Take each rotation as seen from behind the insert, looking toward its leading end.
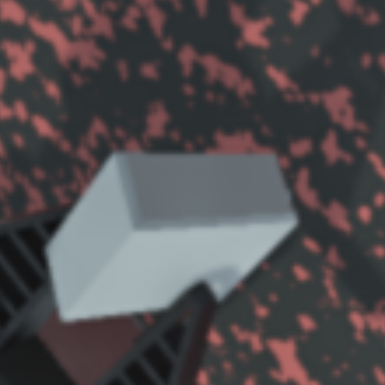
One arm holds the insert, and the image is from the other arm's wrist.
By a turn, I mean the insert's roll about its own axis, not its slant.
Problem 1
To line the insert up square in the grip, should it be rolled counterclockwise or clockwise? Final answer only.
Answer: Clockwise
